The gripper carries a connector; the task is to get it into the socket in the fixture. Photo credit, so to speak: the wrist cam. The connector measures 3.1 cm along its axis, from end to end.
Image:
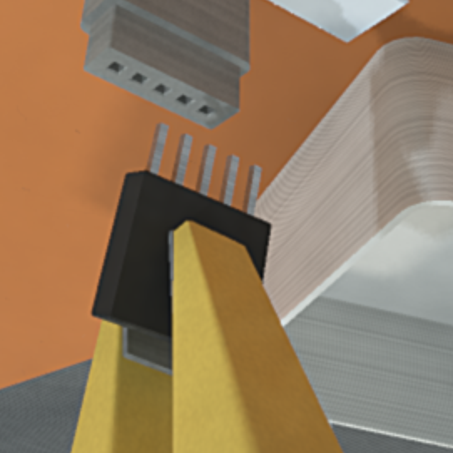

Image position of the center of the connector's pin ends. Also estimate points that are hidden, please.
x=210, y=146
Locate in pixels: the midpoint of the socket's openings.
x=162, y=90
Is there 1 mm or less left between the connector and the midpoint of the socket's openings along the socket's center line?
no
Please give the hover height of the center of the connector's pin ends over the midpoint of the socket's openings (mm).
11.4
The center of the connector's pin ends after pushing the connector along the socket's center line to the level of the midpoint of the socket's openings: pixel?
x=212, y=91
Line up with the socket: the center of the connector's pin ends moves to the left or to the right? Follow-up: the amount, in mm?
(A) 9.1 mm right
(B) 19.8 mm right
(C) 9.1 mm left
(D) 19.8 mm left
C
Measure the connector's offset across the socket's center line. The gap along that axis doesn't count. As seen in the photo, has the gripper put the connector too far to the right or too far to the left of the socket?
It has put it too far to the right.
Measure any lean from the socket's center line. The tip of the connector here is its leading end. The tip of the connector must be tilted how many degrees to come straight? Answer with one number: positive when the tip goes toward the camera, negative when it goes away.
-15°
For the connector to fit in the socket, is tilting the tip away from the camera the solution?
Yes
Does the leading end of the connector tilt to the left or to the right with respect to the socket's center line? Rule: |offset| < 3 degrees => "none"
right
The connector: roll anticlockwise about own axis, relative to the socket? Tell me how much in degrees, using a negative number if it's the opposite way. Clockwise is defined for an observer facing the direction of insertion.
-1
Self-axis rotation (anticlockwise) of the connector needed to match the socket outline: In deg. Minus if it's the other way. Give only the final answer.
1
